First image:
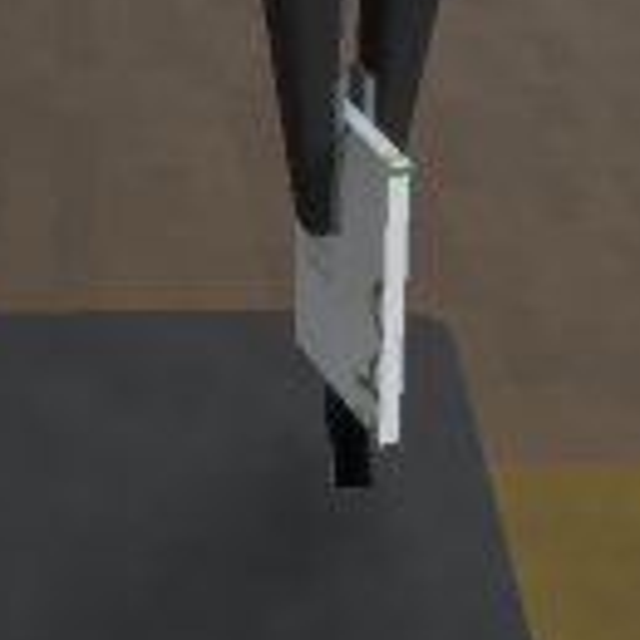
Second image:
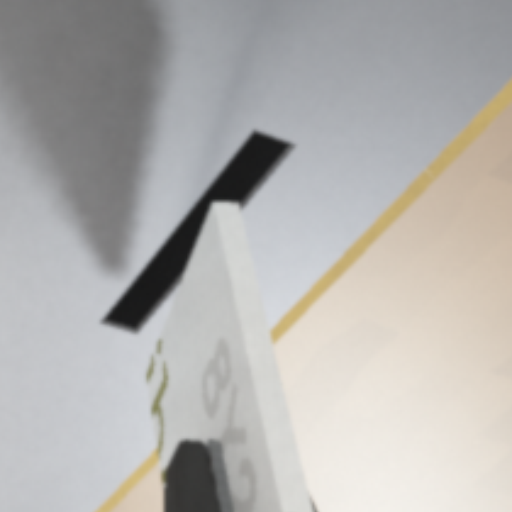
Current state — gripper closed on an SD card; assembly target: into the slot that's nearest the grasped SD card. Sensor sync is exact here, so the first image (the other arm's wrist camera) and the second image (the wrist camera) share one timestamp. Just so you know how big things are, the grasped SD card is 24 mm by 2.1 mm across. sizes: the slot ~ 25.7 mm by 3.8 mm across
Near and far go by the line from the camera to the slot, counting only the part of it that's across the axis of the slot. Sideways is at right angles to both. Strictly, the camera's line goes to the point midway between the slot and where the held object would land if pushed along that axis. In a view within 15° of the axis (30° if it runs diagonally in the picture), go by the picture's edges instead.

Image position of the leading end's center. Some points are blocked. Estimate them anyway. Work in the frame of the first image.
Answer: (344, 389)

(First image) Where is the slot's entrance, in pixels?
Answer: (347, 432)

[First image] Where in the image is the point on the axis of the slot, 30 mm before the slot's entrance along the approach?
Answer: (354, 171)

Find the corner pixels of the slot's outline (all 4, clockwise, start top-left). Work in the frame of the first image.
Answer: (323, 382), (357, 382), (373, 486), (336, 486)

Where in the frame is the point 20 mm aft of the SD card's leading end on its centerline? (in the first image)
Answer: (349, 221)

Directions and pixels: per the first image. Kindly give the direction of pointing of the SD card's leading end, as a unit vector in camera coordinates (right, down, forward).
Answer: [-0.08, 0.86, 0.50]

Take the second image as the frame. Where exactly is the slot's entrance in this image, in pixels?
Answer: (190, 240)

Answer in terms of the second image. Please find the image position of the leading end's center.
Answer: (187, 293)

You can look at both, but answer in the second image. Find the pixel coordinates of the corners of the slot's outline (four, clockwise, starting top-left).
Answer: (255, 133), (292, 146), (135, 331), (103, 321)

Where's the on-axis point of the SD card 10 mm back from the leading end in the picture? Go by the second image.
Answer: (203, 379)

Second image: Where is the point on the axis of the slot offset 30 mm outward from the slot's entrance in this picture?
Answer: (268, 499)

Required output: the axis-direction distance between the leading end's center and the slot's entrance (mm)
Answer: 5.9

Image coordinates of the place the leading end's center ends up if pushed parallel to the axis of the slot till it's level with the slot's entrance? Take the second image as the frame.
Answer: (175, 251)

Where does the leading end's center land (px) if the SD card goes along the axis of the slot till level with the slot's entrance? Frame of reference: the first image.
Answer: (343, 438)

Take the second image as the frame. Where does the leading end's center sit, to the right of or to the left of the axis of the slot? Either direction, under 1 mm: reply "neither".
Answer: left

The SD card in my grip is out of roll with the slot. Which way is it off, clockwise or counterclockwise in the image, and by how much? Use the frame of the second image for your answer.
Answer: Counterclockwise, by 19°.

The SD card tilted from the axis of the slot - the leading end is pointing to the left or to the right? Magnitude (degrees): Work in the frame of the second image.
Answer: 4° right

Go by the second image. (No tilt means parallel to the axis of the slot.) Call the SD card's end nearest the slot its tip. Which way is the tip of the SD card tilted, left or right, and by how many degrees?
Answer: Right, 4 degrees

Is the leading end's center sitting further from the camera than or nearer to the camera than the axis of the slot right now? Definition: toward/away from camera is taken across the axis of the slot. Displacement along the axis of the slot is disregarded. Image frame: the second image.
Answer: further

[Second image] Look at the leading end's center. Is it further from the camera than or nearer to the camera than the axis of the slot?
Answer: further

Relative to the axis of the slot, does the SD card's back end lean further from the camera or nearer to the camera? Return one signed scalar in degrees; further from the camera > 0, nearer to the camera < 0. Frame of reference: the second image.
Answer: 4

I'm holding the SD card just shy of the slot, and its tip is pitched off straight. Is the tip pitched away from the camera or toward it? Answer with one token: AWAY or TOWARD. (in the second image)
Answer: TOWARD

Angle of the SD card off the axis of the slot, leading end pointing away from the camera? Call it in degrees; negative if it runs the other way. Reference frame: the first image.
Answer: 5
